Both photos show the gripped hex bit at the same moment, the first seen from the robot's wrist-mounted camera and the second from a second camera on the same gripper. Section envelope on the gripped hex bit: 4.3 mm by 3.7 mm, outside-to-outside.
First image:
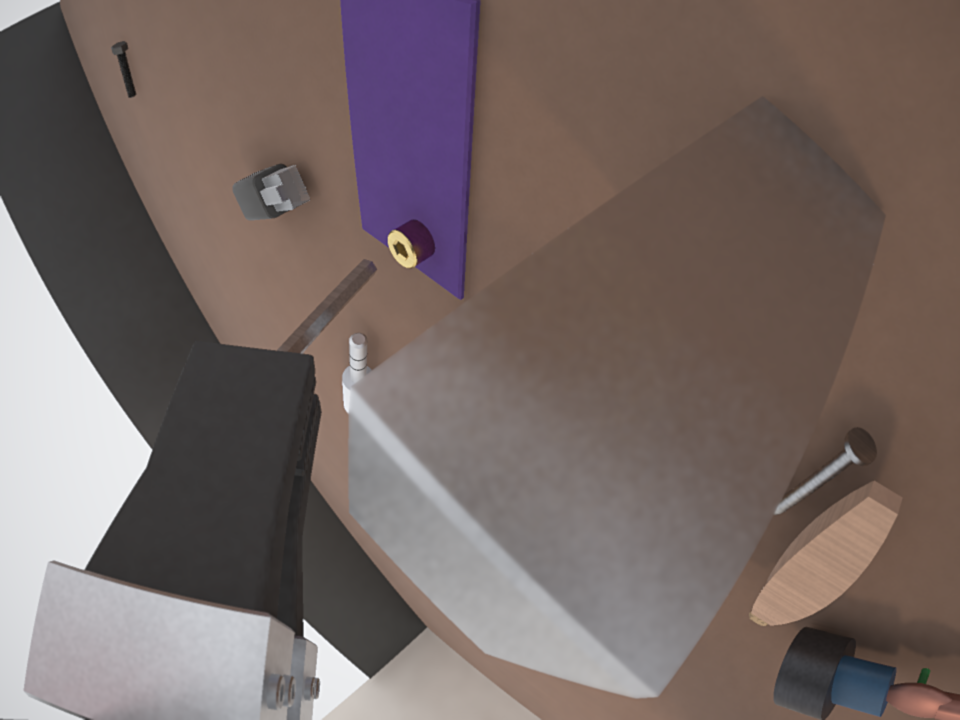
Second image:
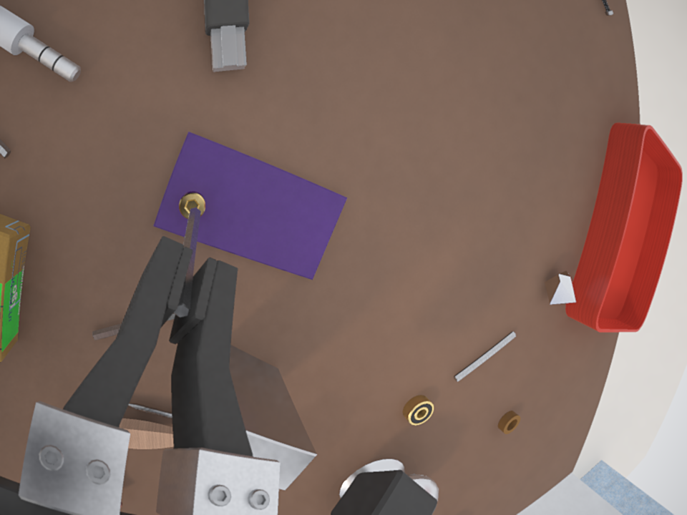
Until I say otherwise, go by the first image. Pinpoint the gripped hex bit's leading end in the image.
x=369, y=266
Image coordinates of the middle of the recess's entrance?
x=400, y=250
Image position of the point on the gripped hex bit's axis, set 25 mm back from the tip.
x=296, y=344
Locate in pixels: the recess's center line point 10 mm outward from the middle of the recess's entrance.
x=365, y=272
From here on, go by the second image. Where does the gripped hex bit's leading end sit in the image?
x=195, y=212
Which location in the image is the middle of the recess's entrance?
x=192, y=206
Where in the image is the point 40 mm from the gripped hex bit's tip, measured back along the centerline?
x=184, y=285
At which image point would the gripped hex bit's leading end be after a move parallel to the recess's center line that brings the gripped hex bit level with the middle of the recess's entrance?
x=195, y=208
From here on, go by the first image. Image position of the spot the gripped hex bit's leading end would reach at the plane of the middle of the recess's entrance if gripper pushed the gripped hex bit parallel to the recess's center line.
x=401, y=246
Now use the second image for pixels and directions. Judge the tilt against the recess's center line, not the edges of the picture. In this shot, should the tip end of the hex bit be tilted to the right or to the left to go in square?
It should be tilted to the left.
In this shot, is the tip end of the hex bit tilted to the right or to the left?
It's tilted to the right.
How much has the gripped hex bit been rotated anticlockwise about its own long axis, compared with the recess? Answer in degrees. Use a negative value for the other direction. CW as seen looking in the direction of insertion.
6
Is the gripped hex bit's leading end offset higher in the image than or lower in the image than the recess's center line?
lower
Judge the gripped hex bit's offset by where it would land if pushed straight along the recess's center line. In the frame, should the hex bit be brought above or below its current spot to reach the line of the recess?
Above
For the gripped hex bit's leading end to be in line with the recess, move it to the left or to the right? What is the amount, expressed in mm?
left, 1 mm
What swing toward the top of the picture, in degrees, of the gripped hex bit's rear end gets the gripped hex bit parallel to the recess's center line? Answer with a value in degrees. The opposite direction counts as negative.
17
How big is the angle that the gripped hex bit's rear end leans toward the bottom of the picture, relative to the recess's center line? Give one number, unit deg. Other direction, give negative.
17
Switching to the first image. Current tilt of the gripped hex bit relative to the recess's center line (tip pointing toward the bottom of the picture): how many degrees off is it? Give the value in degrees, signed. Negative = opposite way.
-11
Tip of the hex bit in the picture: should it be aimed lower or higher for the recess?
lower
